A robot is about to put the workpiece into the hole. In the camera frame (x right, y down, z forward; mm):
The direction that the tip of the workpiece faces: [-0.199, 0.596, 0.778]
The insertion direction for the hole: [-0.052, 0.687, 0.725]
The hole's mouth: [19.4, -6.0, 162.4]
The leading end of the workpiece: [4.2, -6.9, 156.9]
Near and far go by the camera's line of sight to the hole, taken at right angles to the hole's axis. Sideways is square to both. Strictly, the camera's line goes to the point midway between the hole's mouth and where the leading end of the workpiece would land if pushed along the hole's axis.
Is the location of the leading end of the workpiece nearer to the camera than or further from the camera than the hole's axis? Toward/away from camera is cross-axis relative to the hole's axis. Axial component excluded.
nearer
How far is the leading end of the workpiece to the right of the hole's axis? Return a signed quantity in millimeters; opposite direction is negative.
-14.8
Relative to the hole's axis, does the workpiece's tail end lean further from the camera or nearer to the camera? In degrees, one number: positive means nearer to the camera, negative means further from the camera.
5
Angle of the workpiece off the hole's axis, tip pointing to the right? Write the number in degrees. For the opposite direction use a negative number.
-9
